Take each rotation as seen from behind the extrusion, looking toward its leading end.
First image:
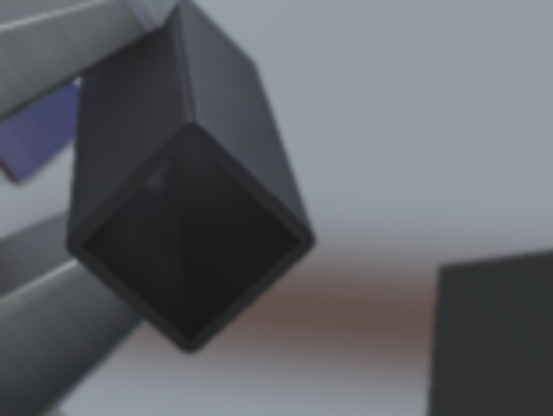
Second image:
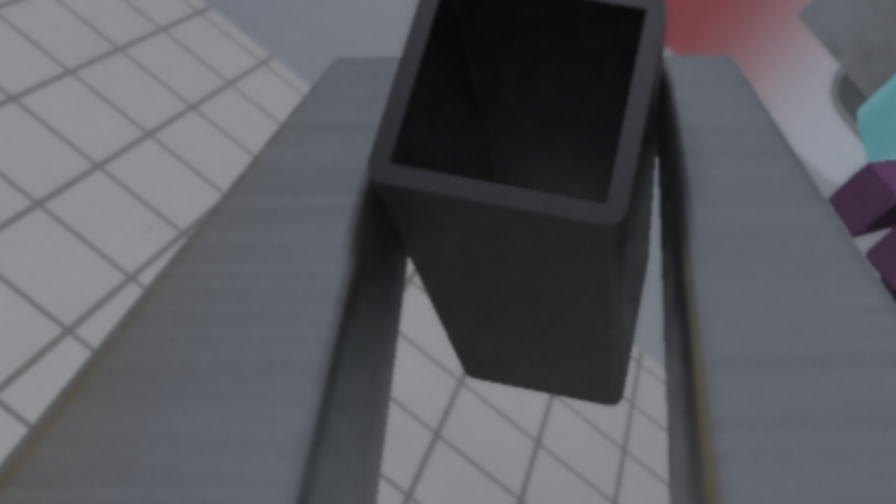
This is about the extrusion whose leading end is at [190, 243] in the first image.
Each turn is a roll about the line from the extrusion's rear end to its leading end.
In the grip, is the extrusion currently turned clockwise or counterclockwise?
clockwise

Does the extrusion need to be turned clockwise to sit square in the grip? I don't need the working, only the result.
no
